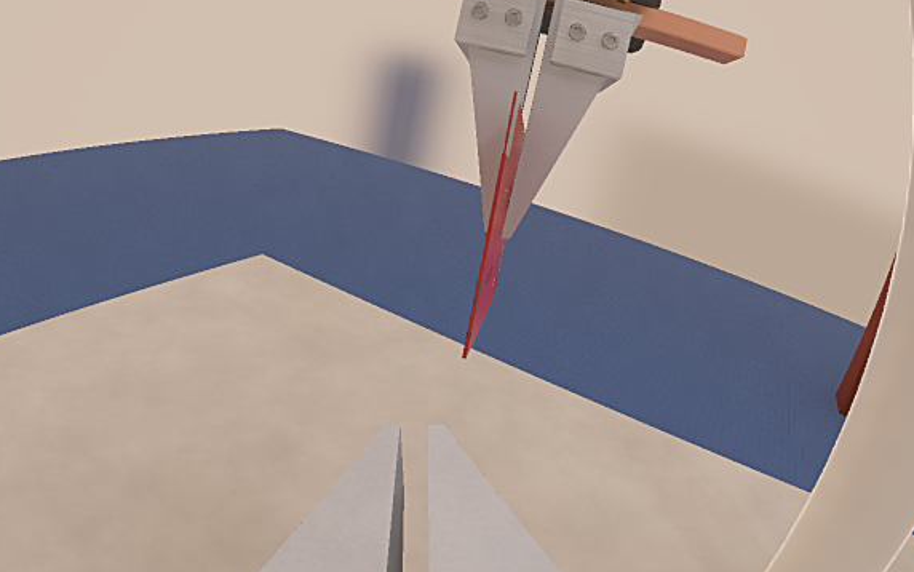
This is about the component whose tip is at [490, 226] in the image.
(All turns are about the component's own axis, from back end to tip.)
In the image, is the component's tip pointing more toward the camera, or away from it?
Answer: toward
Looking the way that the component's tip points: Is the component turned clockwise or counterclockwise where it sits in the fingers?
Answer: clockwise
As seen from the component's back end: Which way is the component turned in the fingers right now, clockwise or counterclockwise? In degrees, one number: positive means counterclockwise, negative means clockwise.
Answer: -2
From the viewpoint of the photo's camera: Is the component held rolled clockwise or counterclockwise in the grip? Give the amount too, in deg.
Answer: counterclockwise, 2°
